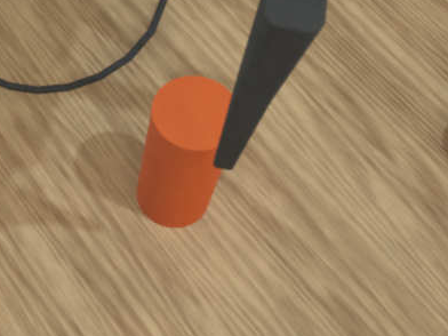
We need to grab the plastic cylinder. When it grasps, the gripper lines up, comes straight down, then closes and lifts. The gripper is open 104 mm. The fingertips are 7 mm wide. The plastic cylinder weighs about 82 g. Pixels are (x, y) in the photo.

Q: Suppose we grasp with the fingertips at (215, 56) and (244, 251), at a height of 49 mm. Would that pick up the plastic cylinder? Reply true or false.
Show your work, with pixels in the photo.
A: Way in: clear.
The fingers overlap it by 31 mm from their tips.
They only catch its edge, so the first finger pushes it aside.
Answer: false
